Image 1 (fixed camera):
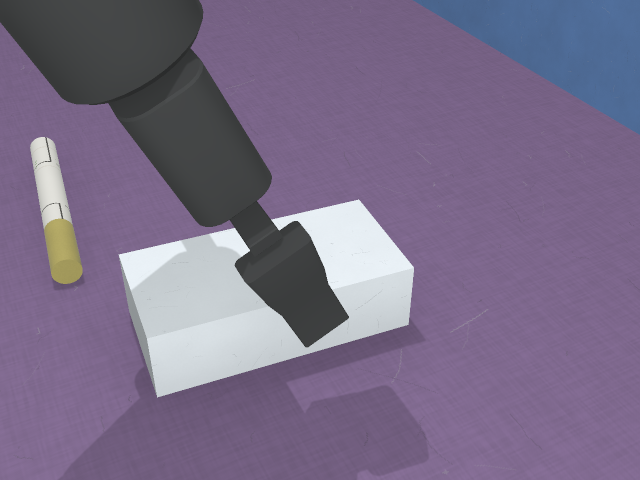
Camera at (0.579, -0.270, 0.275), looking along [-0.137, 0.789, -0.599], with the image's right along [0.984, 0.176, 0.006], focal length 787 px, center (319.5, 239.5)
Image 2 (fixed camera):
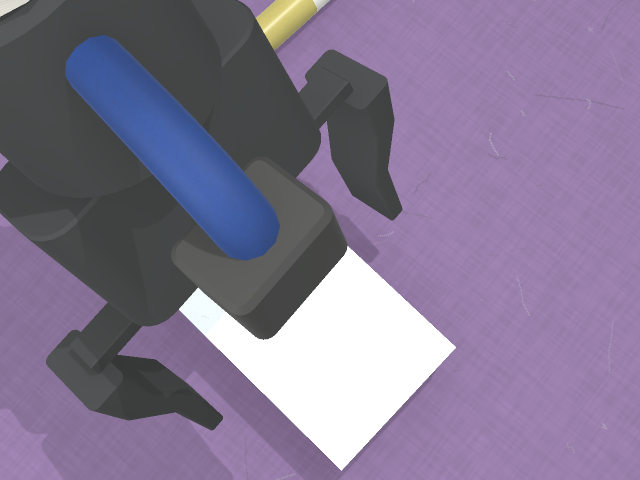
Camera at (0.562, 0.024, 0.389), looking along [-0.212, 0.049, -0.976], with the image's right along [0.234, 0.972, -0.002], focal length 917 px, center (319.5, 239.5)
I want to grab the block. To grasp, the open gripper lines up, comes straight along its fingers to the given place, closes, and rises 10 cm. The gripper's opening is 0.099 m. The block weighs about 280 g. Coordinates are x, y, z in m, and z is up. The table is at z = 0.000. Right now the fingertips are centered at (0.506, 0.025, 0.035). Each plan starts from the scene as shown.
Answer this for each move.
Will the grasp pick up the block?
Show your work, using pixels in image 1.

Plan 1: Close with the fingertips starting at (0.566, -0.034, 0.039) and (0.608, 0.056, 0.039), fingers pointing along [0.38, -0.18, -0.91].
Open fingertips: (386, 354) and (490, 240)
Their height above the table: 0.039 m
Way in: clear.
Between the pads: nothing. They close 0.009 m to the side of it.
Answer: No.

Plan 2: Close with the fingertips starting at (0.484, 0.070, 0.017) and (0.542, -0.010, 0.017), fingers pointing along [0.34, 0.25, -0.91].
Open fingertips: (256, 232) and (337, 346)
Their height above the table: 0.017 m
Way in: clear.
The fingers overlap it by 0.028 m from their tips.
Width at the pads: 0.064 m
Once gripped, the pads press on it head-on.
Weight: about 280 g
Center of mass: (266, 290)
The pads can hold that.
Answer: Yes.

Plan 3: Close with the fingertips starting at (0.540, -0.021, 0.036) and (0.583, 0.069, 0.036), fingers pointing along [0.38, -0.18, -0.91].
Open fingertips: (330, 331) and (439, 224)
Their height above the table: 0.036 m
Way in: clear.
The fingers overlap it by 0.007 m from their tips.
They meet a corner or a slope.
That's too steep for friction to hold.
Answer: No.

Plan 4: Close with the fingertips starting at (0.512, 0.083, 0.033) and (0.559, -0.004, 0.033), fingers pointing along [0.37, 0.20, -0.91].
Open fingertips: (310, 199) and (378, 315)
Their height above the table: 0.033 m
Way in: clear.
The fingers overlap it by 0.010 m from their tips.
Width at the pads: 0.063 m
Once gripped, the pads press on it head-on.
Weight: about 280 g
Center of mass: (266, 290)
The pads can hold that.
Answer: Yes.

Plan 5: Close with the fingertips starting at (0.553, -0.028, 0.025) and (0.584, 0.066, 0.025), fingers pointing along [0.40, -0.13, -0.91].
Open fingertips: (356, 364) and (440, 245)
Their height above the table: 0.025 m
Way in: clear.
The fingers overlap it by 0.019 m from their tips.
They meet a corner or a slope.
That's too steep for friction to hold.
Answer: No.

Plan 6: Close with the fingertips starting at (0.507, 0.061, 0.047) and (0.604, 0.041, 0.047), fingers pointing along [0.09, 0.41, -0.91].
Open fingertips: (293, 200) and (482, 244)
Their height above the table: 0.047 m
Way in: clear.
Between the pads: nothing. They close 0.005 m short of it.
Answer: No.
